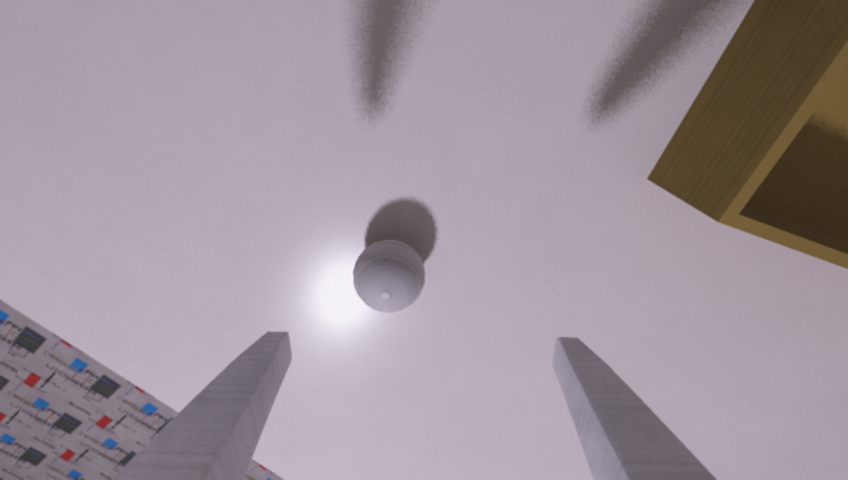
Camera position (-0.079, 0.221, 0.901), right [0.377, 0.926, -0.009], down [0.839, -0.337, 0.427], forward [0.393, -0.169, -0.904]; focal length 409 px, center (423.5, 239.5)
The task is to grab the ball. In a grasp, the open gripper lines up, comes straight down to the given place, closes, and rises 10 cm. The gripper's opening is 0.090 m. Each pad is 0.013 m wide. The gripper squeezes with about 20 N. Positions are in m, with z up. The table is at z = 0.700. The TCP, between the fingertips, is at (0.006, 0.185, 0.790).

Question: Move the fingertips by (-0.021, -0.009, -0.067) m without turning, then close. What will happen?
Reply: The fingers miss it, and close on air.

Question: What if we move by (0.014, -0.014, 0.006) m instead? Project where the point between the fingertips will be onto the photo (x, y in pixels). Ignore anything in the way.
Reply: (399, 400)

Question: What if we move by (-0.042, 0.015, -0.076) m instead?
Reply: (421, 161)
